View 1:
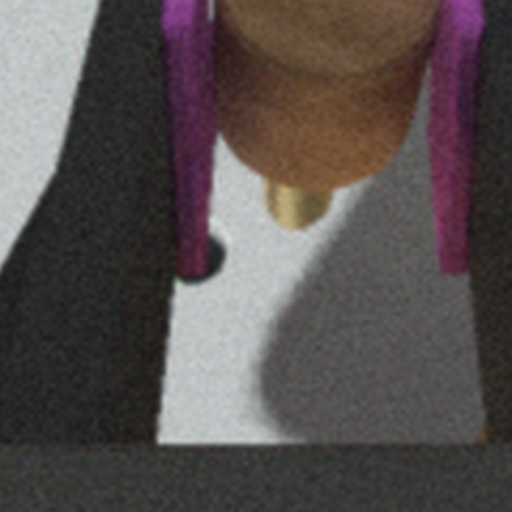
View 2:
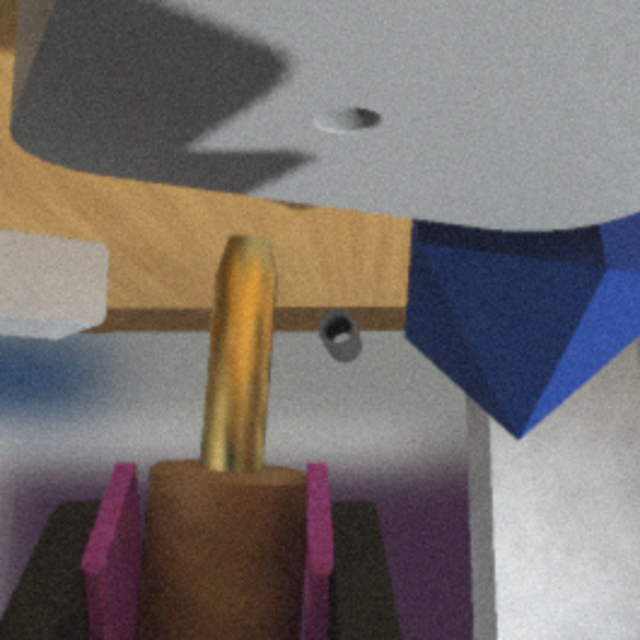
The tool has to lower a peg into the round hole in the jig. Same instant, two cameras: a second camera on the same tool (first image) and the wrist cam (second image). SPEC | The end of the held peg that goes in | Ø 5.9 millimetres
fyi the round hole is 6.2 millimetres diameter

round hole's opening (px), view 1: [193, 249]
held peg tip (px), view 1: [295, 209]
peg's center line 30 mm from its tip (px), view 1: [320, 44]
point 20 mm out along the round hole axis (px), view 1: [176, 183]
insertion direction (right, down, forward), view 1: [-0.01, 0.43, 0.90]
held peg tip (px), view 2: [249, 239]
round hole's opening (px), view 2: [347, 121]
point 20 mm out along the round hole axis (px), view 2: [349, 324]
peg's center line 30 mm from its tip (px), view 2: [223, 563]
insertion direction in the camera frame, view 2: [0.01, -0.98, 0.20]
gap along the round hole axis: 11.8 mm
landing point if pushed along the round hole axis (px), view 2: [251, 121]
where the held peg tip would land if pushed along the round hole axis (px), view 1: [296, 246]
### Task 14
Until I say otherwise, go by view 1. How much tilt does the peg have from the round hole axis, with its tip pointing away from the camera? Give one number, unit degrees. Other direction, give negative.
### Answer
-5
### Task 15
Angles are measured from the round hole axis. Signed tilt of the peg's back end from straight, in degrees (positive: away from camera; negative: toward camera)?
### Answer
+5°
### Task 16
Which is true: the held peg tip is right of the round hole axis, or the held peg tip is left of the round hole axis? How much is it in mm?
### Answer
right, 9.3 mm
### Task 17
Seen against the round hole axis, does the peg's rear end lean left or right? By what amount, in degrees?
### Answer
right, 5 deg
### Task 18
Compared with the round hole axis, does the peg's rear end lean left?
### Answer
no
